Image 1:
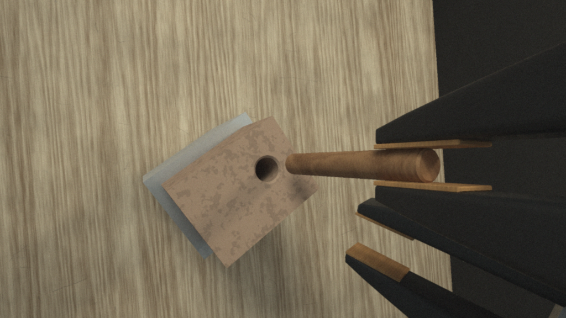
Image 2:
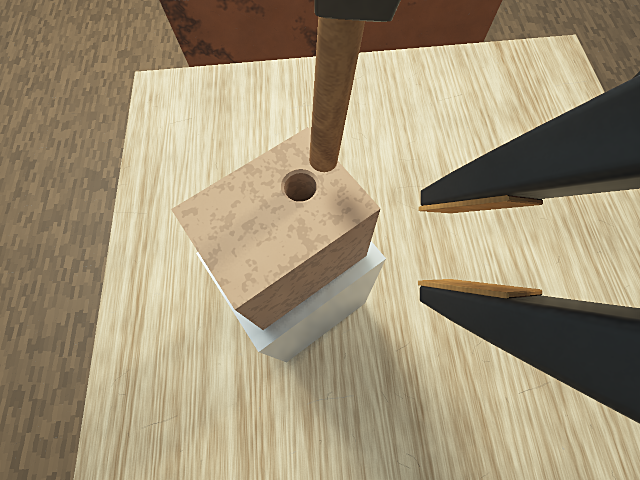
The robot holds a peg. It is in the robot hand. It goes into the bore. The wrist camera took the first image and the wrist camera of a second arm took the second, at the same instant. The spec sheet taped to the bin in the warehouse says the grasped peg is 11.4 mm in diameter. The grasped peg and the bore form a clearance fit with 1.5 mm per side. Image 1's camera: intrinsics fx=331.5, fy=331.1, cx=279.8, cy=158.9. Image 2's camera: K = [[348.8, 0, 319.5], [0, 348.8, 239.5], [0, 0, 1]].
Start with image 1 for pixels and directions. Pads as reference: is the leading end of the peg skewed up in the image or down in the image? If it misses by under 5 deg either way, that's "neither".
neither

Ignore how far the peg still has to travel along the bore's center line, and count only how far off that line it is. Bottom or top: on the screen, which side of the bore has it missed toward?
top

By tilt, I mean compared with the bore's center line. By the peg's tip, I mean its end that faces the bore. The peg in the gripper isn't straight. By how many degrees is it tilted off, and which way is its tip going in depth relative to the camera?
5°, tip toward the camera

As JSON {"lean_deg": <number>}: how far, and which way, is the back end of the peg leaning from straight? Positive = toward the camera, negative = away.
{"lean_deg": -5}

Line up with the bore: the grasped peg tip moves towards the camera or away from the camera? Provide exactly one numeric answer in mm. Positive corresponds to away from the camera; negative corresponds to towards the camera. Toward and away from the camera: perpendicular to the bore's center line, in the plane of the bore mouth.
-10

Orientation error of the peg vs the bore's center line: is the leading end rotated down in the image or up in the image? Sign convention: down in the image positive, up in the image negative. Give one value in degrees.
0

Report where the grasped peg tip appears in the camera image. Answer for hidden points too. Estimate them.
(293, 163)

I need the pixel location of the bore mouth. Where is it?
(267, 169)

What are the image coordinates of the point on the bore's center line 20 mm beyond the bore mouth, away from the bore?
(281, 170)

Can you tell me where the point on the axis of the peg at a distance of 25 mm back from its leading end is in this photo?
(319, 164)

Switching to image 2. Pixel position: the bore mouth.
(300, 185)

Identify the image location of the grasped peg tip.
(323, 161)

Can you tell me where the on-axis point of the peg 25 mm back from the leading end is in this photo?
(328, 118)

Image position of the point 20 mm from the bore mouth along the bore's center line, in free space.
(296, 158)

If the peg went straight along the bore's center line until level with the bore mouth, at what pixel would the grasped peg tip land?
(323, 178)

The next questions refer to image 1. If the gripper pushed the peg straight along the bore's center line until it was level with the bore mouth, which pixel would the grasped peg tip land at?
(284, 163)

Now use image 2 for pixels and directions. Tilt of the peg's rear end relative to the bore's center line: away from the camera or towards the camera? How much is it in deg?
1 deg towards
